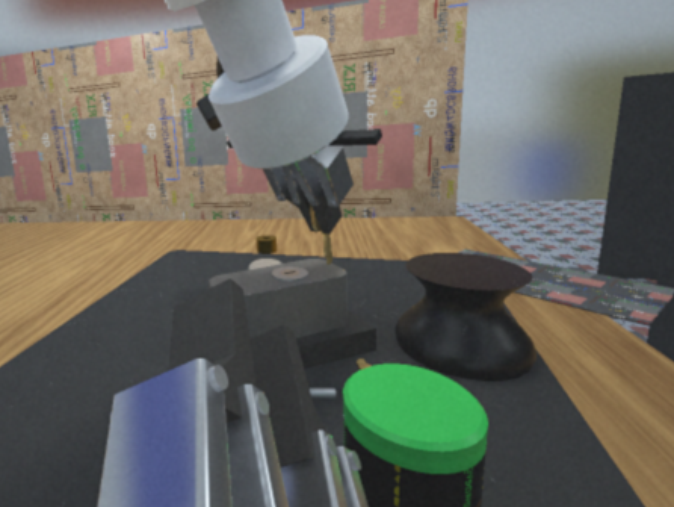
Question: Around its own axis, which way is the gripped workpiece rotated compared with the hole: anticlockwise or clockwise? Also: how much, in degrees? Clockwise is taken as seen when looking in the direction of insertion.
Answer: Hard to tell from this view: probably between 13.0 degrees clockwise and 48.0 degrees anticlockwise. I'd look again from closer, or from another side.
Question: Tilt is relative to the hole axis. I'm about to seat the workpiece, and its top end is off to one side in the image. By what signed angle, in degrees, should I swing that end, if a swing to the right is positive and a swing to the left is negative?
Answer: 5.2°
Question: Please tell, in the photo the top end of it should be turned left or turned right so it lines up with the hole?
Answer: right
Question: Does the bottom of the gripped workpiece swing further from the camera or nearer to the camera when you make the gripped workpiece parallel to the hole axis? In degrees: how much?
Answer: Can't tell exactly from this view: somewhere between 29.0 degrees nearer and 3.0 degrees further. A closer look or another angle would help.
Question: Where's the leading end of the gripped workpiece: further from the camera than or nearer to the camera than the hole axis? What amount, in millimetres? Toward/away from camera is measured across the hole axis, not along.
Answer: Unclear from this view: somewhere between 9.0 mm further and 22.0 mm further. I'd look again from closer, or from another side.
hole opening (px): [289, 272]
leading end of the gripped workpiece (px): [329, 264]
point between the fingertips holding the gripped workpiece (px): [326, 223]
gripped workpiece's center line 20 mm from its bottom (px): [326, 240]
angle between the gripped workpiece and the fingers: 26.2 degrees
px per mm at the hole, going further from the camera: 0.5
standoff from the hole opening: 1.2 mm
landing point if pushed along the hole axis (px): [329, 265]
